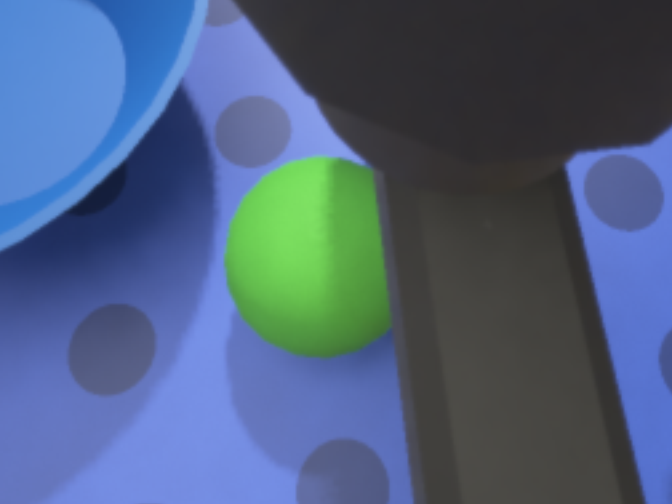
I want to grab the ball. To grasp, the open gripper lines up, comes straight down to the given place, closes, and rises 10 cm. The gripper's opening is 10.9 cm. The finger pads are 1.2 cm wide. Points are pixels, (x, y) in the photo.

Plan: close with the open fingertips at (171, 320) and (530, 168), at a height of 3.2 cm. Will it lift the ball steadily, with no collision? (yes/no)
yes
